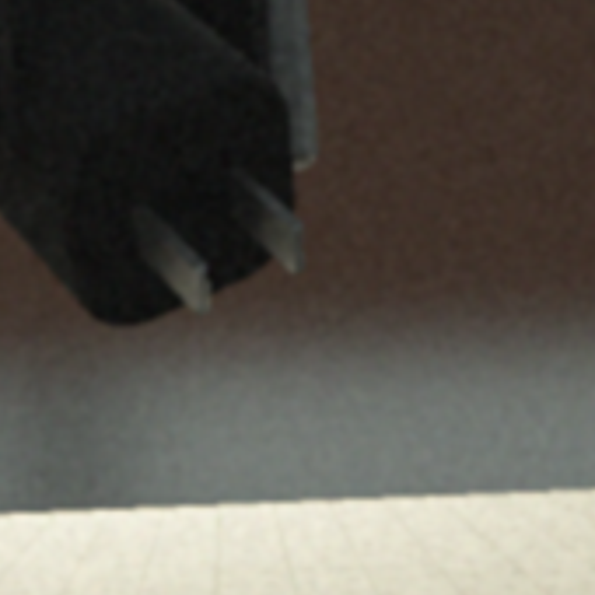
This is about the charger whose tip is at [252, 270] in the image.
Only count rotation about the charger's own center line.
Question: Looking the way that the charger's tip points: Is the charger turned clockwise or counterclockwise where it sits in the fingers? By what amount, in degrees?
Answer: Clockwise, 23°
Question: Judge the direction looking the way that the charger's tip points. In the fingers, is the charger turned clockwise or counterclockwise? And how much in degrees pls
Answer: Clockwise, 23°
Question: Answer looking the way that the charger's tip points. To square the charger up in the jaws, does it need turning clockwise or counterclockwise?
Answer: Counterclockwise
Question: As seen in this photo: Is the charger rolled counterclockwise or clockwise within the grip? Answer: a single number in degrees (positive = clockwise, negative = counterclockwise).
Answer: -23
